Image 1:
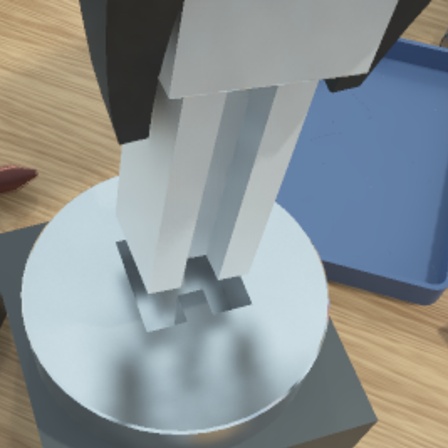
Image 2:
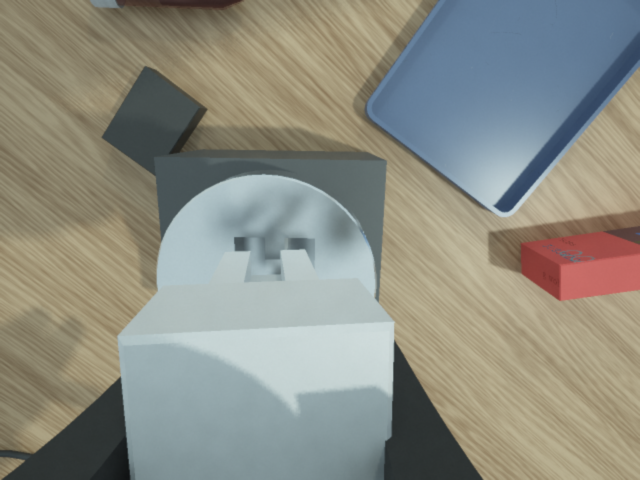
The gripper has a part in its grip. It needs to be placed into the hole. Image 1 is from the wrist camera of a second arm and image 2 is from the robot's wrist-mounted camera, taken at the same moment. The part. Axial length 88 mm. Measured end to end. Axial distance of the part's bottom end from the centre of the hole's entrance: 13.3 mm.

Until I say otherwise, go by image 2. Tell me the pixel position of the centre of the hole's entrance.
[275, 275]
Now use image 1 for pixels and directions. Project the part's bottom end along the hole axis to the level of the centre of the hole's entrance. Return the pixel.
[177, 273]
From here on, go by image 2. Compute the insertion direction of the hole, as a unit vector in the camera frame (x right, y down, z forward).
[0.00, -0.26, 0.97]
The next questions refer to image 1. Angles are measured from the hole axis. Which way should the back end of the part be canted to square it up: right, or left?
It should be canted left.
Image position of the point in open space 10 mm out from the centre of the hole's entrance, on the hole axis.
[185, 252]
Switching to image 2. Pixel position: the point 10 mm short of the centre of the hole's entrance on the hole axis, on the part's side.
[272, 285]
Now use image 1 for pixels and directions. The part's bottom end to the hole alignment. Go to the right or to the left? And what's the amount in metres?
right, 0.0015 m
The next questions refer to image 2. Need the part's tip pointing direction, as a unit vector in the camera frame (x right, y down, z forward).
[-0.12, -0.17, 0.98]
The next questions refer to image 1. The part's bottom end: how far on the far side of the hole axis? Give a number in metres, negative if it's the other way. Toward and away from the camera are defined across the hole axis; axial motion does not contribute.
-0.0005
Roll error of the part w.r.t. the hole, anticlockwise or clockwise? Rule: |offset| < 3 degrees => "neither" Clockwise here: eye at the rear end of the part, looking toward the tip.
neither
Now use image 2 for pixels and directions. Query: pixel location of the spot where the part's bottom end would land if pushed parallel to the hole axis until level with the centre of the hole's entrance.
[271, 275]
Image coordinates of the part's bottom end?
[266, 288]
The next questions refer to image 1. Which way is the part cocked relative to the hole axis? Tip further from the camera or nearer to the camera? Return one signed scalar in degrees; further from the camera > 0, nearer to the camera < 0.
-8
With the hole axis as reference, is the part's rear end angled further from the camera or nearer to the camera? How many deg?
further, 8 degrees
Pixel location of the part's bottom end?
[180, 245]
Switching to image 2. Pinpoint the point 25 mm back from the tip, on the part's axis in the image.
[266, 312]
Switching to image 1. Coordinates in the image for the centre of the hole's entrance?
[182, 272]
